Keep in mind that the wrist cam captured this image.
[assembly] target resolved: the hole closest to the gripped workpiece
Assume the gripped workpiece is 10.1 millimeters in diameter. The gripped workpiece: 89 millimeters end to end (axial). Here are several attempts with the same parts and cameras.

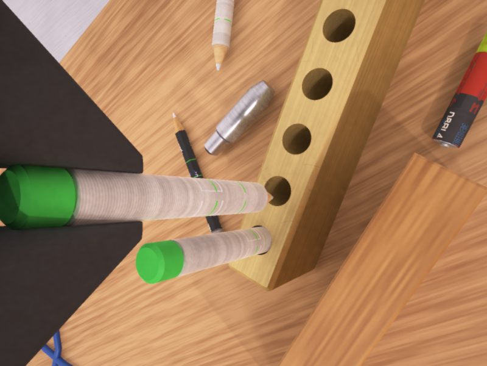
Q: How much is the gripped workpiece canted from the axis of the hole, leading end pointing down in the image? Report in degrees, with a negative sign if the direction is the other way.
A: 0.0
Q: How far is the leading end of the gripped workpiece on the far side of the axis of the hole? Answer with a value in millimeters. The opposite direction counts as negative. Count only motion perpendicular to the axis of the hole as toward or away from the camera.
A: 0
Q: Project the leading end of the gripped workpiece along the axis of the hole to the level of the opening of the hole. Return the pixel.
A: (276, 197)
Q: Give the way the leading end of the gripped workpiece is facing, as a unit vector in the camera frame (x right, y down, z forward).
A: [0.53, 0.02, 0.85]

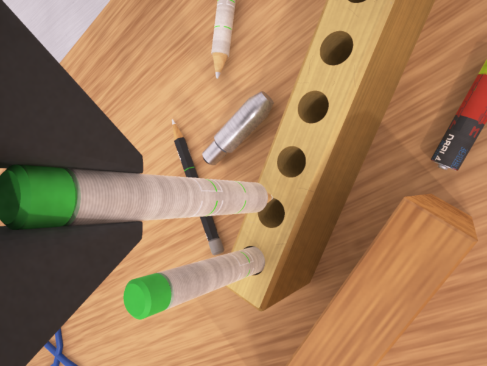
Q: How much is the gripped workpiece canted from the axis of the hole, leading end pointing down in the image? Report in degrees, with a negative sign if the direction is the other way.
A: +1.1
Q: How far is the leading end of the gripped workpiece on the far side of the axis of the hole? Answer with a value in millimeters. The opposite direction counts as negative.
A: -2
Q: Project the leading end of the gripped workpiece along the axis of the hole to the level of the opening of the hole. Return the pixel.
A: (274, 197)
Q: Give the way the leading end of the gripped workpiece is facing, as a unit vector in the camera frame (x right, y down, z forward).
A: [0.53, 0.02, 0.85]

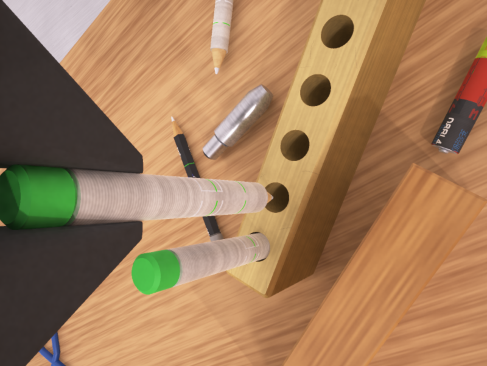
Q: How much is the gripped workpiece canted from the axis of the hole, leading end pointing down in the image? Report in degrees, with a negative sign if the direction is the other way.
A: 0.0
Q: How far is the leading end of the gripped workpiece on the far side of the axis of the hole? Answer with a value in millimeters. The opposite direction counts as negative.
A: 0
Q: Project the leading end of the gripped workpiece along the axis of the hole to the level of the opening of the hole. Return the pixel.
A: (275, 197)
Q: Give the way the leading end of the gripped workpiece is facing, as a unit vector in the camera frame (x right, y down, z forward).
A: [0.53, 0.02, 0.85]

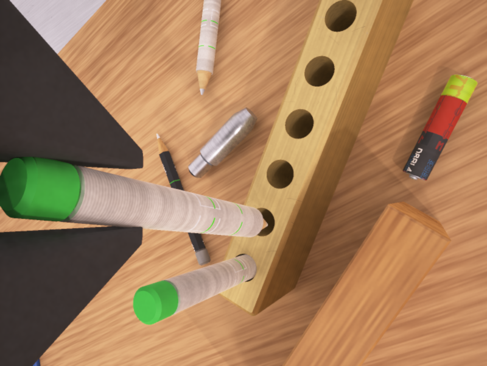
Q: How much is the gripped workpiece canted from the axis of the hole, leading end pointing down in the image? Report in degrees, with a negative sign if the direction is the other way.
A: +8.0
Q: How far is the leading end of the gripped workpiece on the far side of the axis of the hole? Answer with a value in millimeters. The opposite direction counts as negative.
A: -6
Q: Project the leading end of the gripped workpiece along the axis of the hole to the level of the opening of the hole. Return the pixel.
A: (276, 223)
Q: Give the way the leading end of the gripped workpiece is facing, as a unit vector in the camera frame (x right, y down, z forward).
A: [0.50, 0.16, 0.85]
